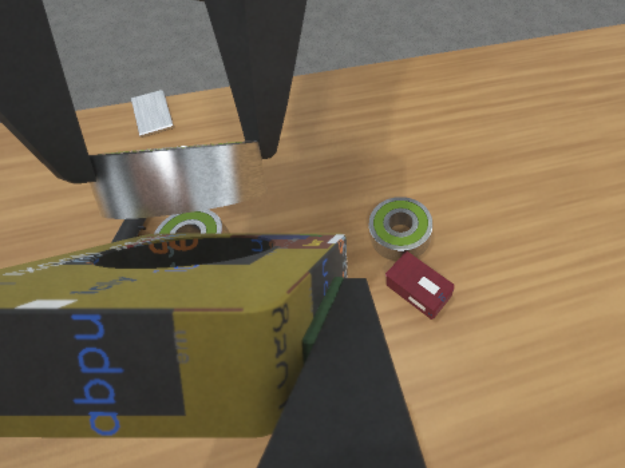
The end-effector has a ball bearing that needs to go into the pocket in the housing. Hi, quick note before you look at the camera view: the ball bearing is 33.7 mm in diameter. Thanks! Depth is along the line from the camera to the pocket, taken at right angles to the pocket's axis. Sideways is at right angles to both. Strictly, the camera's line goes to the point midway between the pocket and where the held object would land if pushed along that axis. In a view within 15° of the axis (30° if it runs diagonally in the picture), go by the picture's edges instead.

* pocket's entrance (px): (192, 248)
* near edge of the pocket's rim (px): (194, 264)
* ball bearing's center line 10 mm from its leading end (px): (180, 156)
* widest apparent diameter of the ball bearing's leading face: 169 px
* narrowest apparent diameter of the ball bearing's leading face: 20 px
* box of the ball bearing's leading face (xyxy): [100, 187, 267, 218]
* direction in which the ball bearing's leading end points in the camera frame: [0.08, 0.95, 0.31]
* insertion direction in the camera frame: [0.00, 0.98, 0.19]
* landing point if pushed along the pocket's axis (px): (196, 243)
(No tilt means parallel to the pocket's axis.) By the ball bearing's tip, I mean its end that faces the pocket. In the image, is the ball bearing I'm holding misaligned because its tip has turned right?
Yes
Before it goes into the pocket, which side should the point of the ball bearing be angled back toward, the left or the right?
It should be angled back toward the left.
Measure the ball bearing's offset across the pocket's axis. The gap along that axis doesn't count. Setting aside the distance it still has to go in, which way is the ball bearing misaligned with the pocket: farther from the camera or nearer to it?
Farther
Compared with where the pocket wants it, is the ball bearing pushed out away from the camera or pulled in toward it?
Pushed out
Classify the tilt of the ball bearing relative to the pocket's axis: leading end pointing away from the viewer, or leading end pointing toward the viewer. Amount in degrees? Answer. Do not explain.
4.0° away
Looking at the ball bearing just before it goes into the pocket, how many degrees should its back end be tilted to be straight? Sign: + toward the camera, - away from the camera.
-4.0°
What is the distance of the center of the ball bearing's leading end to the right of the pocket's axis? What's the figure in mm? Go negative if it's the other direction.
0.9
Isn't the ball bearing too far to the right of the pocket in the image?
Yes
